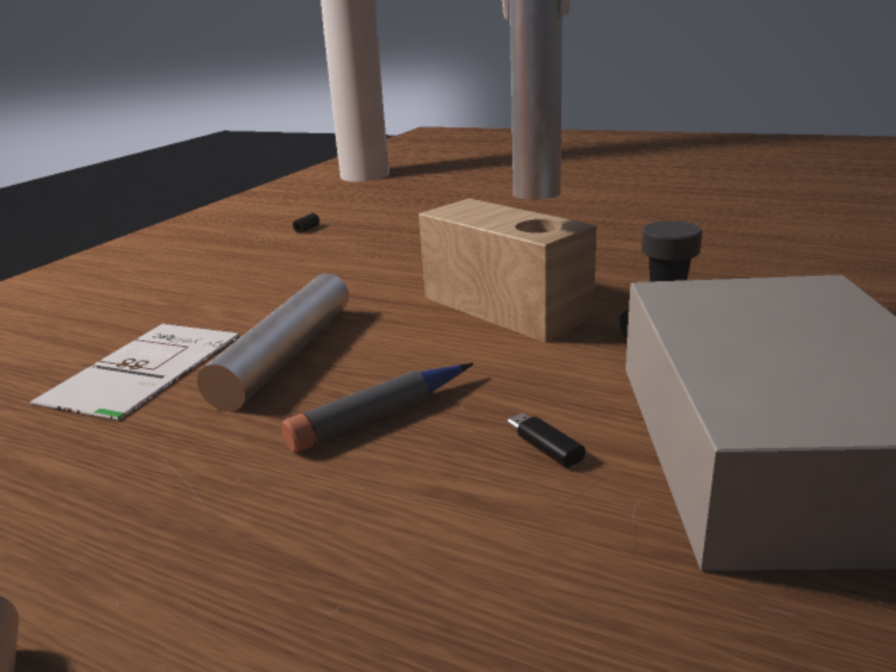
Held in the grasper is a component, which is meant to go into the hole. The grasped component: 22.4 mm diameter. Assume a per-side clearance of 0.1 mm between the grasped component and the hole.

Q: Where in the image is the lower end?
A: (536, 193)

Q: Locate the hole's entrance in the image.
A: (538, 225)

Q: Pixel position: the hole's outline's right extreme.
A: (562, 225)

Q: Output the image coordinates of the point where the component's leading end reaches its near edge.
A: (536, 199)

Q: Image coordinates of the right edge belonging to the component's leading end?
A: (560, 192)

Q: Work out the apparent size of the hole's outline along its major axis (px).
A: 47

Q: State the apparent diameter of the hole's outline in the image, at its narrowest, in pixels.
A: 14

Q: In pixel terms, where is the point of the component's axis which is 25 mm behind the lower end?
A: (536, 139)

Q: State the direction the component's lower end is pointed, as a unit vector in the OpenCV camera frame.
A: [0.06, 0.90, 0.43]

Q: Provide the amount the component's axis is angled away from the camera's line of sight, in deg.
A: 76

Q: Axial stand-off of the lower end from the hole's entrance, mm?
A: 16 mm

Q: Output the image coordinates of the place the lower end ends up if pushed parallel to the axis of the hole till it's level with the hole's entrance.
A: (537, 226)

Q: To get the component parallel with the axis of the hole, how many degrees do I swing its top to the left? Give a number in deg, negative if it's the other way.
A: 0

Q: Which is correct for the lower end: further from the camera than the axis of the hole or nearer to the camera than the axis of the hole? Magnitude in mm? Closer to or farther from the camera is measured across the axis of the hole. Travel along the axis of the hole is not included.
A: Hard to tell from this view: probably between 10 mm nearer and 1 mm further. I'd look again from closer, or from another side.

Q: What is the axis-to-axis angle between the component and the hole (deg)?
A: 0
